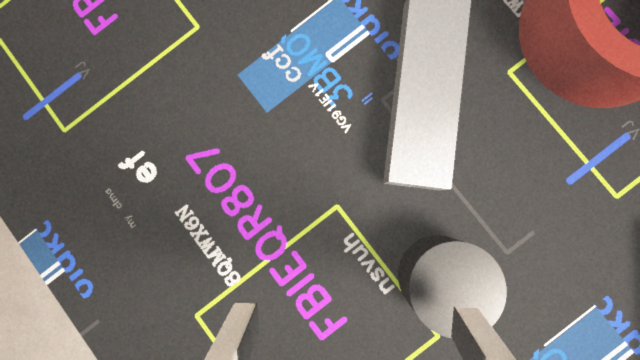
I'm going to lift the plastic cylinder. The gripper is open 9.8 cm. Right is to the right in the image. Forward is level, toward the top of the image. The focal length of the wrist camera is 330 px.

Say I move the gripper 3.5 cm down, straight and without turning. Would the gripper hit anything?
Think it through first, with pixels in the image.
Path of the gripper's tip: [354, 319] to [350, 298]
Height above the table: 5.7 cm to 2.2 cm
After 2.1 cm, a finger hits the plastic cylinder at [438, 321].
Answer: Yes

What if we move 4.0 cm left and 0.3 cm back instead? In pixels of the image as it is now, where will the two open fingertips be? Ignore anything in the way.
[183, 321] and [372, 326]

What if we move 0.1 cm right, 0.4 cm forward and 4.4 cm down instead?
[275, 287] and [428, 290]

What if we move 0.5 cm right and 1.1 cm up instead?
[262, 325] and [471, 330]

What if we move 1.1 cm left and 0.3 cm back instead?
[236, 322] and [429, 326]

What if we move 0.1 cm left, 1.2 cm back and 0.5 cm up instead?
[253, 345] and [453, 351]

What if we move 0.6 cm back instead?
[258, 328] and [452, 333]

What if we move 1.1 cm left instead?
[238, 316] and [430, 321]
